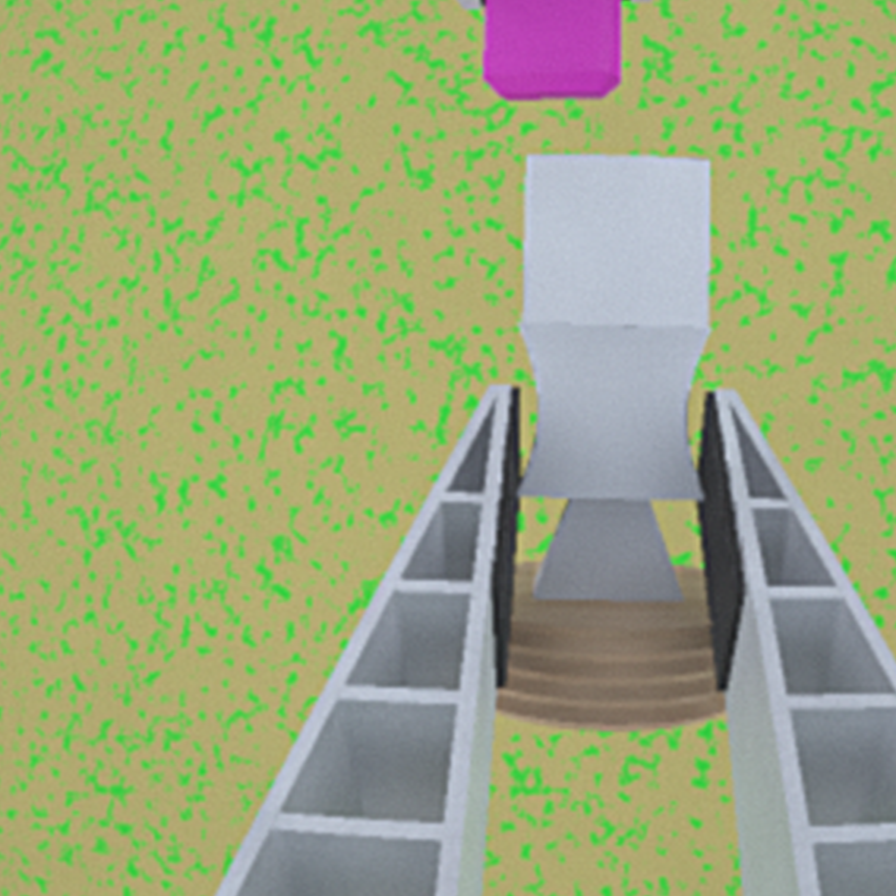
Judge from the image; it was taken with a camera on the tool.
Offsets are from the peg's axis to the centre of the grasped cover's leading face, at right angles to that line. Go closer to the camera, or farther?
Closer.
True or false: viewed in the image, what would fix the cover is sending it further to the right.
False
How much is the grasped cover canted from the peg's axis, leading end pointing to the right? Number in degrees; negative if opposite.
0
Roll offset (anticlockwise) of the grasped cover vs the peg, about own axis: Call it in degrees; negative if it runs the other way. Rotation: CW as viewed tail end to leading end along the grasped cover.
-11
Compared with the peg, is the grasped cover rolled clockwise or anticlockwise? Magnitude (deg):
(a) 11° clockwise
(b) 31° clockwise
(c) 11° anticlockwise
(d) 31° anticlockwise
a
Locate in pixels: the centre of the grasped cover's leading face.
[616, 164]
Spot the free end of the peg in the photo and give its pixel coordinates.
[551, 95]
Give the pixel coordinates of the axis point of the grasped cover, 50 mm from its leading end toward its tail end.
[608, 554]
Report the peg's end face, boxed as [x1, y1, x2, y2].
[499, 91, 603, 100]
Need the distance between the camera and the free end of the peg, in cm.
13.7 cm
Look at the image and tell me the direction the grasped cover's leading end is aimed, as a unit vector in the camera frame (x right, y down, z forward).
[0.02, -1.00, -0.08]
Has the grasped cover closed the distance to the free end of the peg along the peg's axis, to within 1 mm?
no
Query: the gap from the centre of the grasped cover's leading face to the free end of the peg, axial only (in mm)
8 mm
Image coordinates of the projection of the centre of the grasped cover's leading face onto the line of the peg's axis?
[550, 159]
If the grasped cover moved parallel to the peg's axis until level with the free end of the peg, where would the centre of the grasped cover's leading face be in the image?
[618, 102]
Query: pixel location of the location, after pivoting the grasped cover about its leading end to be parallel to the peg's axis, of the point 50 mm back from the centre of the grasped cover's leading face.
[608, 554]
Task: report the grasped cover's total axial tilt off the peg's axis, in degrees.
0°
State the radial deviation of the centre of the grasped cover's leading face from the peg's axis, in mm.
9 mm
